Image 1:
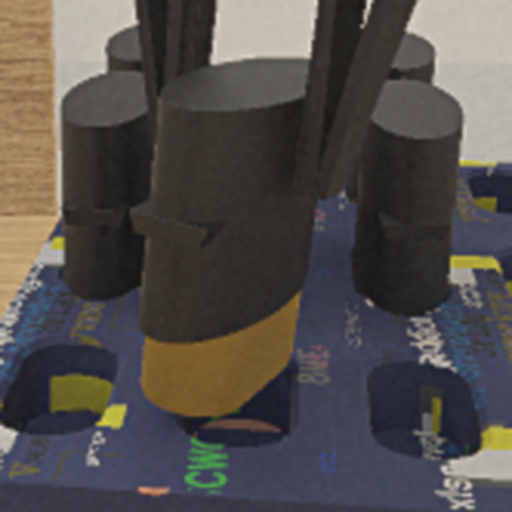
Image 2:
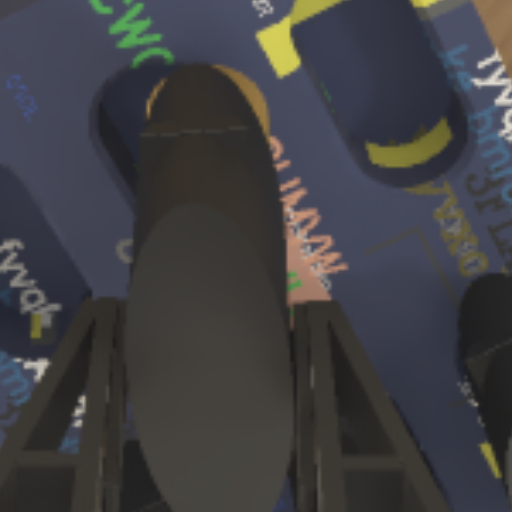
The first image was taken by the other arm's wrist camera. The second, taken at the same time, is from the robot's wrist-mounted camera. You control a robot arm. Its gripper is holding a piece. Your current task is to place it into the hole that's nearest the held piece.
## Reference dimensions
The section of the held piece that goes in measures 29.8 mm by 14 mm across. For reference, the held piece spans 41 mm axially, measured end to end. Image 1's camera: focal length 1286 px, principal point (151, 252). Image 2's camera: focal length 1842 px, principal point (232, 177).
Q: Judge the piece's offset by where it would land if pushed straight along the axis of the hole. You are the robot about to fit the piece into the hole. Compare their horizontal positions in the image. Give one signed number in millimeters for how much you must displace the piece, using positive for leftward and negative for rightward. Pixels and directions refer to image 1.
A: -3.0 mm
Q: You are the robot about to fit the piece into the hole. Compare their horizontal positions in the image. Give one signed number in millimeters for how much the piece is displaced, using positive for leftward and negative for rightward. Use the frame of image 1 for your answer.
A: +3.0 mm
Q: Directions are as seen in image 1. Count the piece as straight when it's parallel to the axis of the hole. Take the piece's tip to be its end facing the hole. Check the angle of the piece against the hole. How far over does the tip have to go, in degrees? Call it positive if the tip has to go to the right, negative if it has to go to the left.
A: +5°
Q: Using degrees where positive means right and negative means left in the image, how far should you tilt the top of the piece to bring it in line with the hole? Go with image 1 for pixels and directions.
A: -5°
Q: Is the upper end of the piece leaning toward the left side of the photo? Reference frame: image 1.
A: No
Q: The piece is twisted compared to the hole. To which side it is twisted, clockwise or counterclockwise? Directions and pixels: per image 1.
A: Clockwise
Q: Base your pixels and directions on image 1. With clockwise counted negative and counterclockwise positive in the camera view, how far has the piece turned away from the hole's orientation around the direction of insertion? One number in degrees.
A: -22°
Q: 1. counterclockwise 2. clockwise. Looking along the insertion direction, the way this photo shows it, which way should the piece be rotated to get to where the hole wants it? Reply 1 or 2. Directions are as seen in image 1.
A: 1
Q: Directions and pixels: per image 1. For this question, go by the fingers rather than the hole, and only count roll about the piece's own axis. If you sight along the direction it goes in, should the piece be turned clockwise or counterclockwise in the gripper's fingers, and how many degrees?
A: Clockwise, 6 degrees
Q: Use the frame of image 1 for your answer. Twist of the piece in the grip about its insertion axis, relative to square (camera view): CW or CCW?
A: CCW
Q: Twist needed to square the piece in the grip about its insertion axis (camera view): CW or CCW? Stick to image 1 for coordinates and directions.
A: CW
